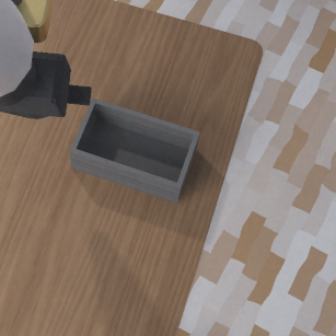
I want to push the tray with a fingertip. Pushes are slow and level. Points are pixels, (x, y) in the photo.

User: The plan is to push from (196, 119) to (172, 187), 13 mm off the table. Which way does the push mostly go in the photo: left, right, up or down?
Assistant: down

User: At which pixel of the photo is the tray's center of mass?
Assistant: (134, 152)

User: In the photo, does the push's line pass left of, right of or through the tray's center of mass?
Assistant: Right of it

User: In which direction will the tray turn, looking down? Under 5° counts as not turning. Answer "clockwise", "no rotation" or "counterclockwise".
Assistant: clockwise
